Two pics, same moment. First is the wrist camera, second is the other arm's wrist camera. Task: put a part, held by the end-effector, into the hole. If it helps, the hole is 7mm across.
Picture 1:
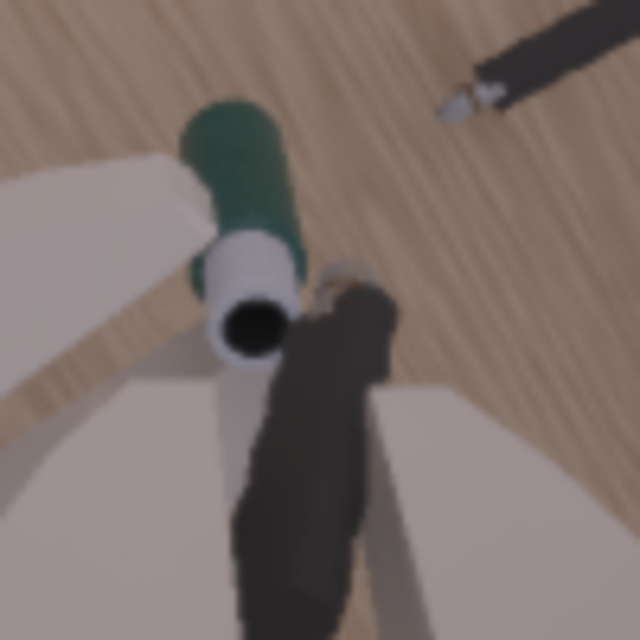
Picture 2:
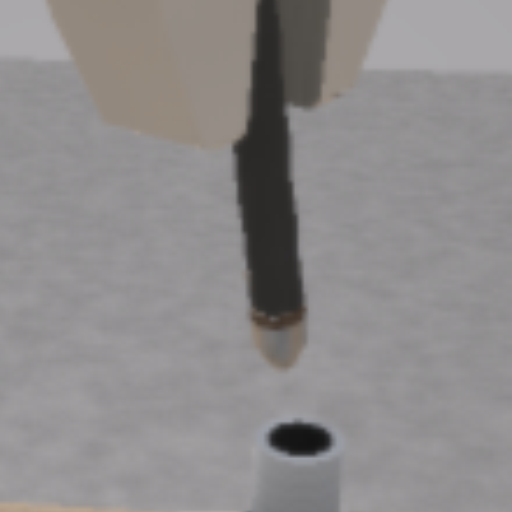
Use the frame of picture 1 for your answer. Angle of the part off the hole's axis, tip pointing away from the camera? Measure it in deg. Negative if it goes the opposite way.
3
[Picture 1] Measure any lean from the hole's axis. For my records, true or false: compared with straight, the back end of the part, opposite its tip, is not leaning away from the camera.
True
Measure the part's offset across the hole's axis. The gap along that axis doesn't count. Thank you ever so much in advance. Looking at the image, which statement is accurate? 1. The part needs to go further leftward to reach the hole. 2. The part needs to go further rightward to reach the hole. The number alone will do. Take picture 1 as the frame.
1
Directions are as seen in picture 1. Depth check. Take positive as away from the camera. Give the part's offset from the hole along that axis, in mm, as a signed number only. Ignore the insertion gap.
-6
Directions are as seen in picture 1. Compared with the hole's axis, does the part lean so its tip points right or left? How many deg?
right, 12°
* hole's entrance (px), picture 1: [256, 328]
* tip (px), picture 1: [353, 272]
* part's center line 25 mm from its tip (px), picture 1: [321, 409]
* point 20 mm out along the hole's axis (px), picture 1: [271, 442]
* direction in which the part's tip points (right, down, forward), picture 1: [0.24, -0.42, 0.87]
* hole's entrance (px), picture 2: [300, 439]
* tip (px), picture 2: [283, 362]
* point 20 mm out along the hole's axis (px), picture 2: [311, 265]
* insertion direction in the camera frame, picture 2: [0.00, 0.88, 0.48]
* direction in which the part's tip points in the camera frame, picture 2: [0.15, 0.78, 0.61]
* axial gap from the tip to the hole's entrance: 3 mm
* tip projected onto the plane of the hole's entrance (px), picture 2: [281, 385]
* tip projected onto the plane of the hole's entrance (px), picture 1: [349, 257]
